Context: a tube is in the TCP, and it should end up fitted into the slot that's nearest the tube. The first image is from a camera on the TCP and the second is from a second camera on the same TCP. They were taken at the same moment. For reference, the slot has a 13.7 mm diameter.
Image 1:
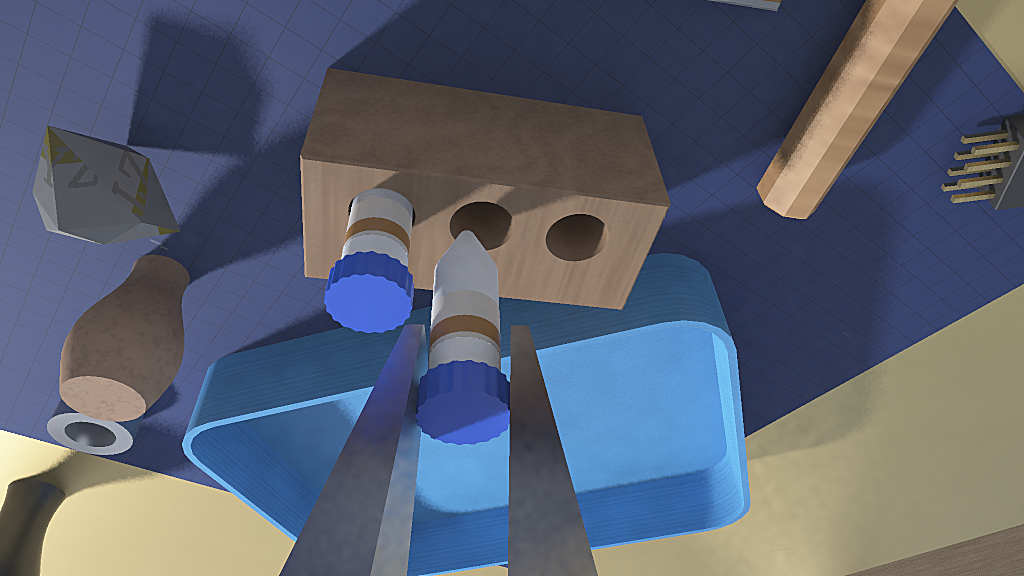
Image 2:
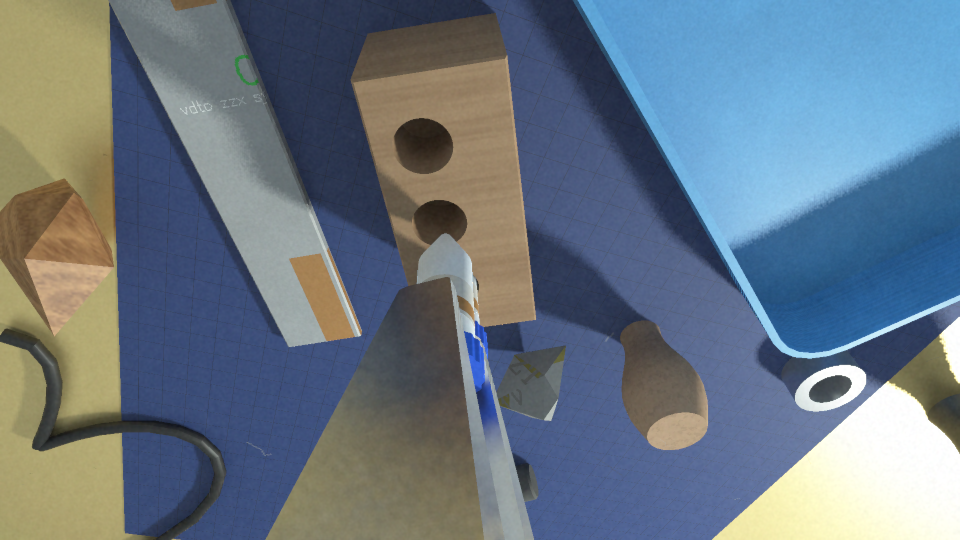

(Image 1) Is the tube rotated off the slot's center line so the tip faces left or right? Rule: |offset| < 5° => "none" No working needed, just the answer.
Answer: none

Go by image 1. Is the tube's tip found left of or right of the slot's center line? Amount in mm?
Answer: left, 3.2 mm

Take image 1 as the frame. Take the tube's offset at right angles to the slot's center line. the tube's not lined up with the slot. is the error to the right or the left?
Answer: to the left

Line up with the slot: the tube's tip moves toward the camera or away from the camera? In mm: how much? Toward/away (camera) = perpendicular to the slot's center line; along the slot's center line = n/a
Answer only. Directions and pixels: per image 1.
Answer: toward, 0.5 mm
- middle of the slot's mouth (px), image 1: [481, 226]
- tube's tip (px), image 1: [466, 236]
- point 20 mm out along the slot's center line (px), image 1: [482, 295]
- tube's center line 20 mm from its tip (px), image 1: [465, 305]
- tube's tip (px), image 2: [445, 238]
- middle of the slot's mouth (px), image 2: [439, 223]
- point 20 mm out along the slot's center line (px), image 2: [439, 273]
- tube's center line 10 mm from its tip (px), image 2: [445, 263]
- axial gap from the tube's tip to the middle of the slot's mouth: 2.4 mm
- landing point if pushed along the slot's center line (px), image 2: [445, 233]
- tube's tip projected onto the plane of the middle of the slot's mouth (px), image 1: [467, 228]
